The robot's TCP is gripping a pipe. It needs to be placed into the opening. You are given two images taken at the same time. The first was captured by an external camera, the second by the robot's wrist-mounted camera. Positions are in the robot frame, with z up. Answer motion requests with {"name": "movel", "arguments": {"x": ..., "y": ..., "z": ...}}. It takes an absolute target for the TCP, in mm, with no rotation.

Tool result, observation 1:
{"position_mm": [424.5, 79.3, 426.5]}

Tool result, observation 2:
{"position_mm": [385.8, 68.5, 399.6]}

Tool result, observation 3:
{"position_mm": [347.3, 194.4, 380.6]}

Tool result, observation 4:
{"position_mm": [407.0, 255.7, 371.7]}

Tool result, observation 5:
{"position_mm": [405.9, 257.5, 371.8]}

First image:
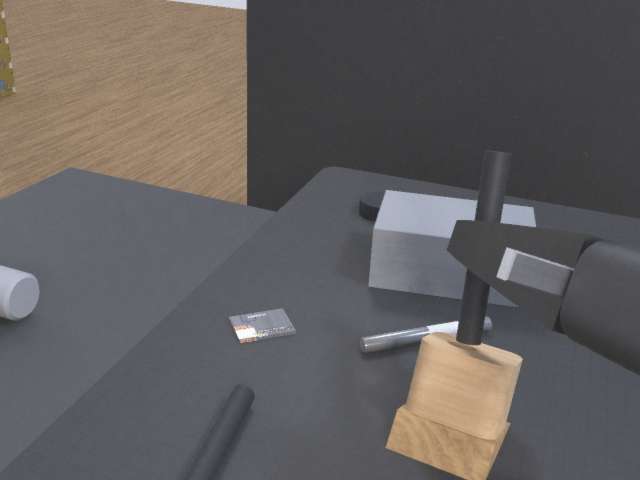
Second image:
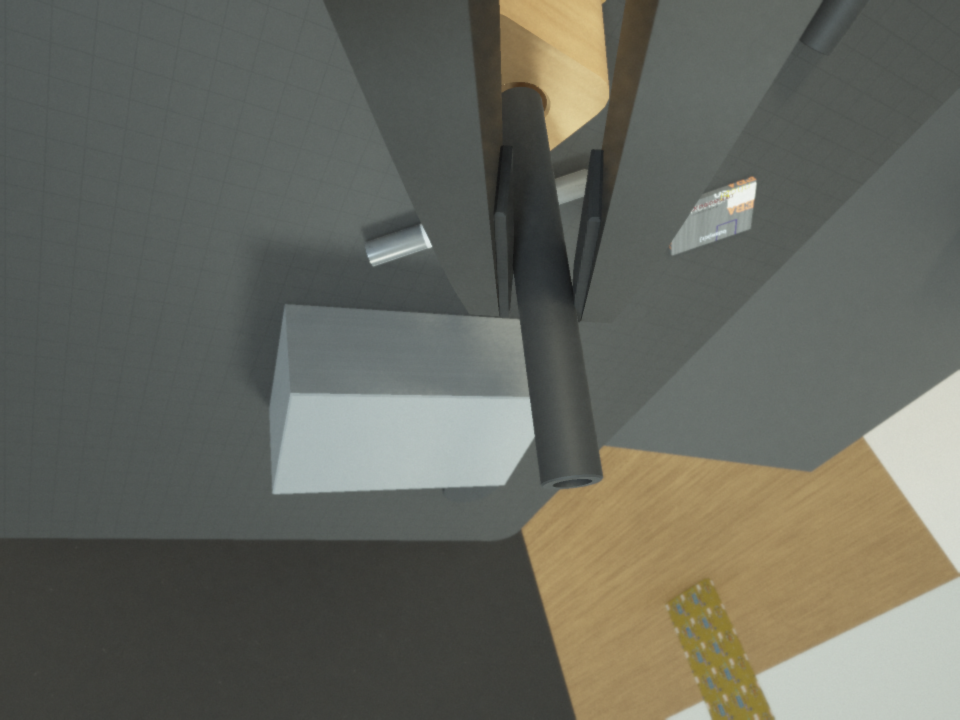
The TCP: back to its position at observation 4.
{"name": "movel", "arguments": {"x": 407.0, "y": 255.7, "z": 371.7}}
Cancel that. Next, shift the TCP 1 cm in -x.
{"name": "movel", "arguments": {"x": 395.9, "y": 257.5, "z": 371.8}}
